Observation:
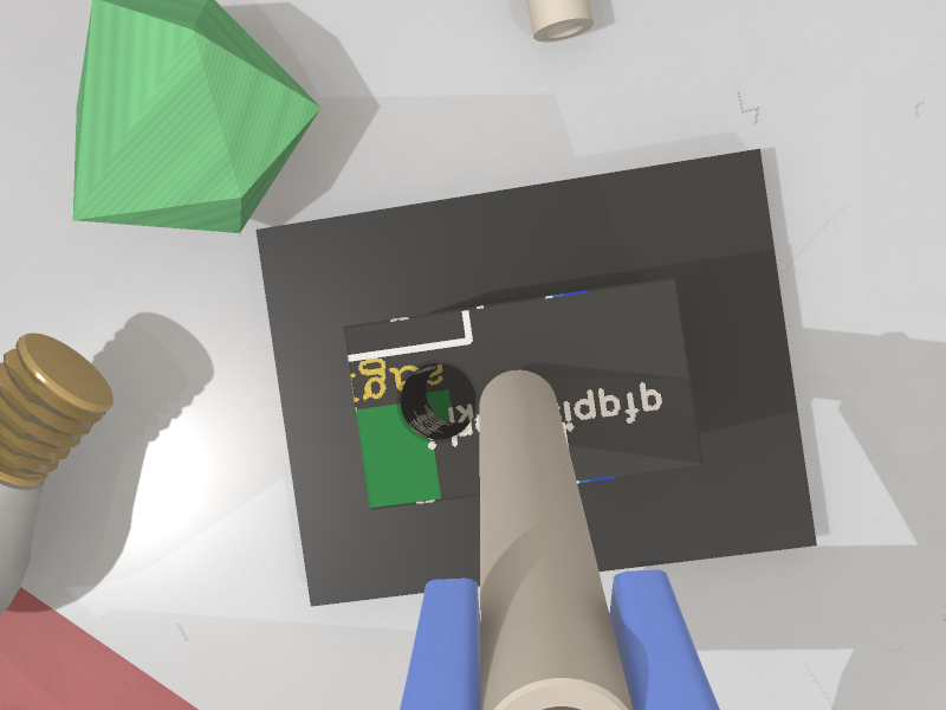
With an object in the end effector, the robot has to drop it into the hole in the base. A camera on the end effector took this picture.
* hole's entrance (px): [437, 401]
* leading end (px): [518, 407]
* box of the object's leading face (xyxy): [479, 370, 556, 443]
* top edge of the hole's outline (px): [437, 363]
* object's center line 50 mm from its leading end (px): [545, 630]
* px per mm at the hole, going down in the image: 7.9
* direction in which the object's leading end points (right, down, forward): [0.00, -0.27, 0.96]
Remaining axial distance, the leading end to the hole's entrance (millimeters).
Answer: Can't tell exactly when looking along the axis: probably 0 to 5 mm. A look from the side would settle it.
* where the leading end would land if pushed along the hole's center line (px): [519, 405]
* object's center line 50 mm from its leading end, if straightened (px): [483, 459]
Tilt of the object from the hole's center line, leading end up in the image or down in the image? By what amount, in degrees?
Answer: up, 14 deg
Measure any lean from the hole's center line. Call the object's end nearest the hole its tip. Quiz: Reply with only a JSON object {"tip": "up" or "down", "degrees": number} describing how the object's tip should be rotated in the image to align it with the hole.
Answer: {"tip": "down", "degrees": 14}
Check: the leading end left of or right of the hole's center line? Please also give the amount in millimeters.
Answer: right, 10.3 mm
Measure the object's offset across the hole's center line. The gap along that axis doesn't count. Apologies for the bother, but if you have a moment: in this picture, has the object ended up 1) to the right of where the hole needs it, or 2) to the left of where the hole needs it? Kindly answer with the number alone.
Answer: 1
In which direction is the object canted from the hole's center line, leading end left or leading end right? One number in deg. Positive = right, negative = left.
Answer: -5
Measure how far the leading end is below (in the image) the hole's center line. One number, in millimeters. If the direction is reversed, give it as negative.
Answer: +0.4
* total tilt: 15 deg
